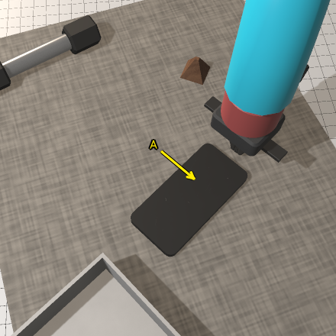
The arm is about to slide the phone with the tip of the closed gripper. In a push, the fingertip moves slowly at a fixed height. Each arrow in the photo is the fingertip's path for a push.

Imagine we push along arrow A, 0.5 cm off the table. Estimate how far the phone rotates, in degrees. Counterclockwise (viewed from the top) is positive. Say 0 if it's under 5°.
-17
